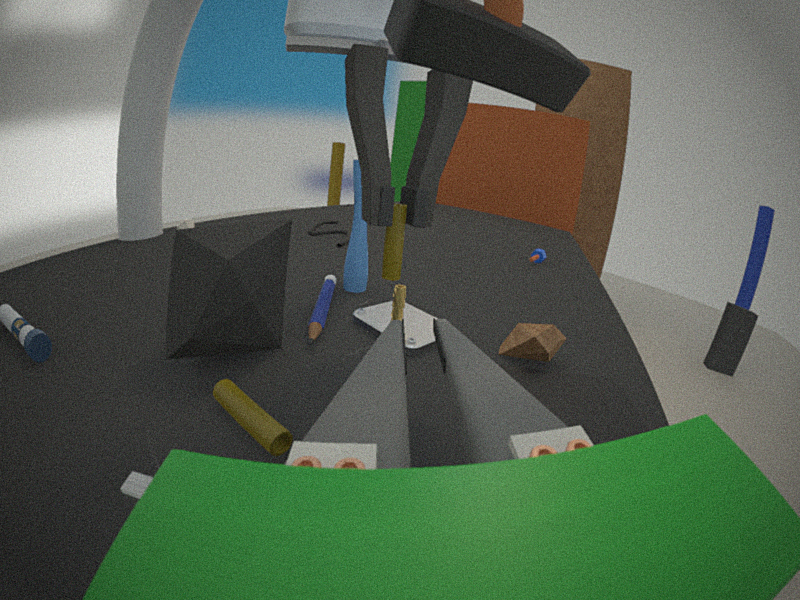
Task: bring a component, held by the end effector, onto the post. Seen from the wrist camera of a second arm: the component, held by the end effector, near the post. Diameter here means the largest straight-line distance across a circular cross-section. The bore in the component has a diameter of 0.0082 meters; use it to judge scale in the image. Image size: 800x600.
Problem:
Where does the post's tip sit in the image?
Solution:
(400, 286)
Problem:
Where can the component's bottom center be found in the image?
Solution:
(390, 277)
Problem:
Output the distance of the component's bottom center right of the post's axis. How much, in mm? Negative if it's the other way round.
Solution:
-6
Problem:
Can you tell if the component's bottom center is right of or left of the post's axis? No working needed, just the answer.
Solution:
left
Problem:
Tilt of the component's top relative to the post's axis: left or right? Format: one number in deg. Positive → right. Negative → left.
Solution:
-1.7
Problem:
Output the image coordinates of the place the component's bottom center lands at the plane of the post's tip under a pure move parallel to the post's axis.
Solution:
(389, 286)
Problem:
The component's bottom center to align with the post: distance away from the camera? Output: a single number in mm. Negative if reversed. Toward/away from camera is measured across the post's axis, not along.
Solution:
+3
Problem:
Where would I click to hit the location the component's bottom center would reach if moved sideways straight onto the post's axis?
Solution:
(401, 277)
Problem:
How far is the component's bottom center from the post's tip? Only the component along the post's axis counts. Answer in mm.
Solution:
5 mm
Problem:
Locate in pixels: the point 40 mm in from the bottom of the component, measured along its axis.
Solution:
(396, 206)
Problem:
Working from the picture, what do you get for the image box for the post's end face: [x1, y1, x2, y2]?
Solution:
[395, 284, 405, 288]
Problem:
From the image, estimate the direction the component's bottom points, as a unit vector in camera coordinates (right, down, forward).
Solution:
[-0.08, 0.92, 0.38]
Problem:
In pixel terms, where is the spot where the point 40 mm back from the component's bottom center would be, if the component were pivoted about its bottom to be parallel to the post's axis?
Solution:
(399, 206)
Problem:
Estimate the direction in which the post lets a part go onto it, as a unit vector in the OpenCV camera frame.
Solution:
[-0.11, 0.92, 0.37]
